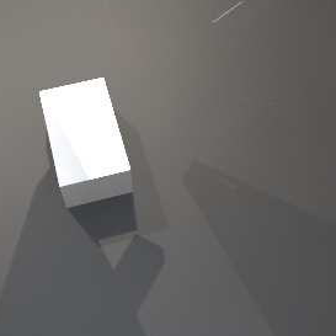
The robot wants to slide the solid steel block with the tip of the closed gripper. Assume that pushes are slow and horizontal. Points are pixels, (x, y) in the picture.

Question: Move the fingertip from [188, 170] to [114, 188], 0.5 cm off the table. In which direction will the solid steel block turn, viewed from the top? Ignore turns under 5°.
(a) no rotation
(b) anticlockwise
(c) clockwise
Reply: c
